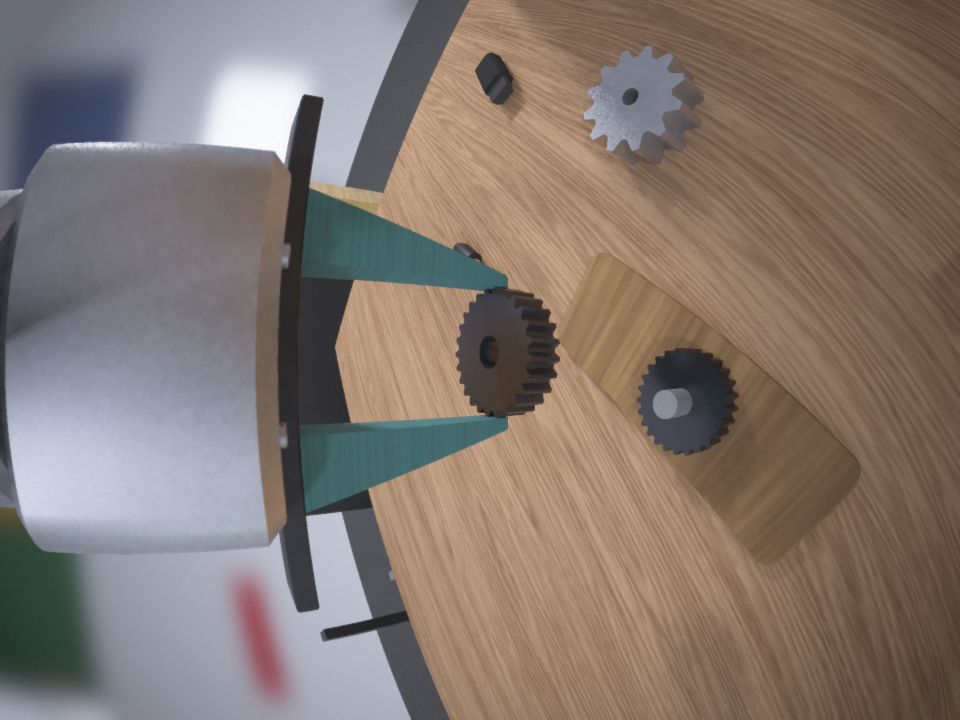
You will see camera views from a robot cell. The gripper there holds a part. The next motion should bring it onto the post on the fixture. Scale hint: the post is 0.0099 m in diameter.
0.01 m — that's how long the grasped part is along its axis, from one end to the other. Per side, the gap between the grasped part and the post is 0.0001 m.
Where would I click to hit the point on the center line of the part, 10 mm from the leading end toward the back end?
[490, 352]
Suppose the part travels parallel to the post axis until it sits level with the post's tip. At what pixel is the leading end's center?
[600, 354]
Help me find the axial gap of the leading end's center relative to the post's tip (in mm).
42
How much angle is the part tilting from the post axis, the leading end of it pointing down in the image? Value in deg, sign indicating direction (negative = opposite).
0.0
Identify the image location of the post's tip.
[664, 404]
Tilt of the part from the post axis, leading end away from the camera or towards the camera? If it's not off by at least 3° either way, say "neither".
neither
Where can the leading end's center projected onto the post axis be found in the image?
[585, 416]
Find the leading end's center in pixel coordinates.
[516, 352]
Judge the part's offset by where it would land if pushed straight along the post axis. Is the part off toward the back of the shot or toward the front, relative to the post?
Toward the back
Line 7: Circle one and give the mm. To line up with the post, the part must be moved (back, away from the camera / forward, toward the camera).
Forward, toward the camera, 28 mm
